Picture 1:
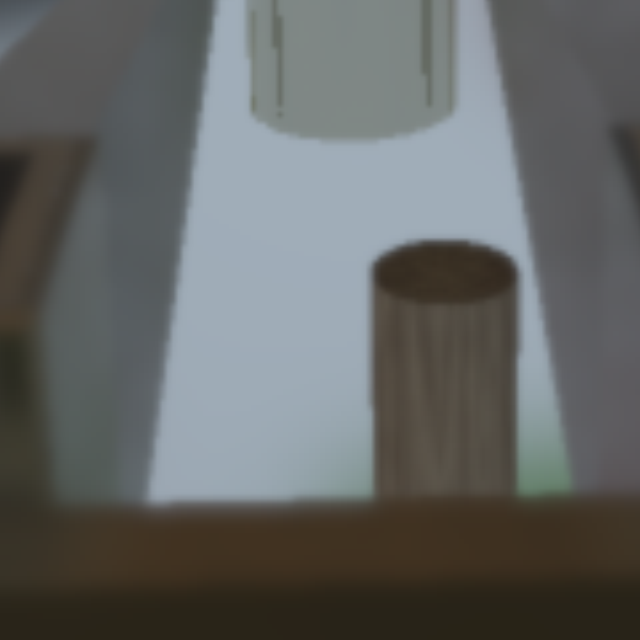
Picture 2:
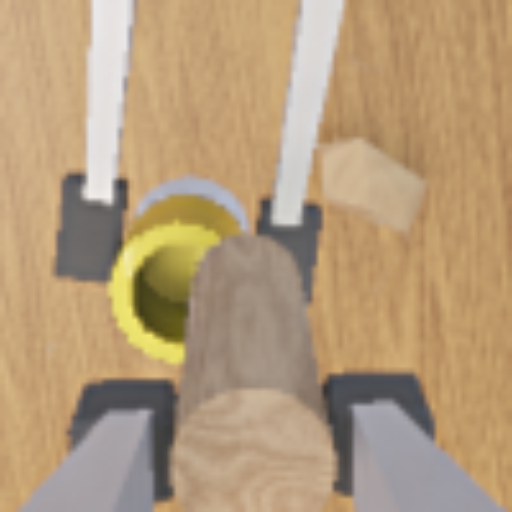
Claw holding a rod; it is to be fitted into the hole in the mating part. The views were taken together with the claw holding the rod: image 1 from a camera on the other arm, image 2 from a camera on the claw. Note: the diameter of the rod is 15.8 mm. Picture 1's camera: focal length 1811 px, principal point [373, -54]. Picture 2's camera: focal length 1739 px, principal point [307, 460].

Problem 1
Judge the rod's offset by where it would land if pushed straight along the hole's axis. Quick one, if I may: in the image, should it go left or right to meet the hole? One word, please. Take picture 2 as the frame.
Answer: left

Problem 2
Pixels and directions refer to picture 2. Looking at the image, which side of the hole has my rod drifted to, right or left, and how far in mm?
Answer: Right, 10.0 mm

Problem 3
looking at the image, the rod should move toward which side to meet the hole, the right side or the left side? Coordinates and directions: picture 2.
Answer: the left side

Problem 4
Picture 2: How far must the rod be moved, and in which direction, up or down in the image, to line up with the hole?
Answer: 4.2 mm down

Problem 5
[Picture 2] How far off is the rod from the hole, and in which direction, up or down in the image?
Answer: 4.2 mm up

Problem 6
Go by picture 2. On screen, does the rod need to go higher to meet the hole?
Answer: No
